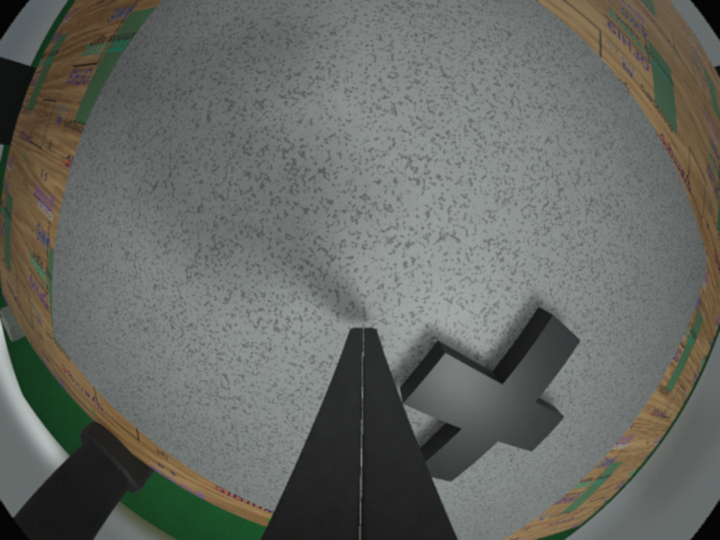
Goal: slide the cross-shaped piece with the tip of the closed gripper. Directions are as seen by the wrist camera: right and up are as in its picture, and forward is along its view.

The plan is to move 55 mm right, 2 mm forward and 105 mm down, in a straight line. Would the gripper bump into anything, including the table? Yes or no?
Yes
